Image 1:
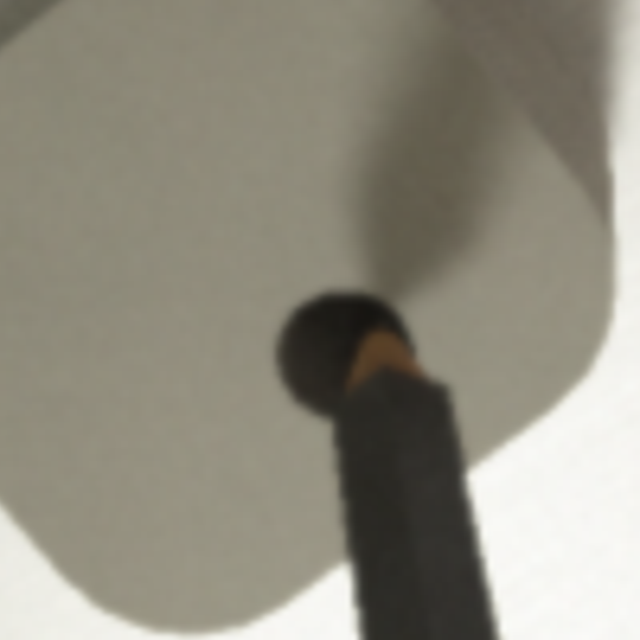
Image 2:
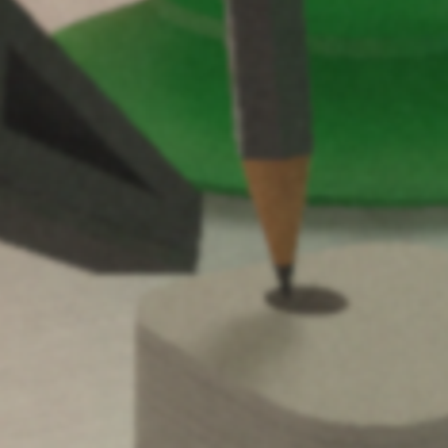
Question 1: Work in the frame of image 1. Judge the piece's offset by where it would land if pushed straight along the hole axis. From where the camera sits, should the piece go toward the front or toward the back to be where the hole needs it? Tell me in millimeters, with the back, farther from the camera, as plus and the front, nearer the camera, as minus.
+3.1 mm

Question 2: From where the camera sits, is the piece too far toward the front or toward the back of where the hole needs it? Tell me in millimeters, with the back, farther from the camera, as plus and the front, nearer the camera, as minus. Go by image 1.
-3.1 mm

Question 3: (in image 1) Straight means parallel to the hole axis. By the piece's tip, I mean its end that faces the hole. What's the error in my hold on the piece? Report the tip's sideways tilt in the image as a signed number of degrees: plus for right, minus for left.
-8°

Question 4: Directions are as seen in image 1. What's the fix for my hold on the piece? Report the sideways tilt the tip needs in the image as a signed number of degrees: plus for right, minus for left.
8°

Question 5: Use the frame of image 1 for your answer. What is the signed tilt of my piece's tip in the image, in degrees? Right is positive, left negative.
-8°

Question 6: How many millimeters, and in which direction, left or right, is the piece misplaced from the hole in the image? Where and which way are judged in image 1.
1.7 mm, right

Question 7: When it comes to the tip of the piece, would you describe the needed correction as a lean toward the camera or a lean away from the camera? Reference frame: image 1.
Away

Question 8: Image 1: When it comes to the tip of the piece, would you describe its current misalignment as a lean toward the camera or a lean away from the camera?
Toward

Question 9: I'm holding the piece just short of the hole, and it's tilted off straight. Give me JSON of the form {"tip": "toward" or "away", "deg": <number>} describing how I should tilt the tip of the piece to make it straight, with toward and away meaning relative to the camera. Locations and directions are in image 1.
{"tip": "away", "deg": 4}
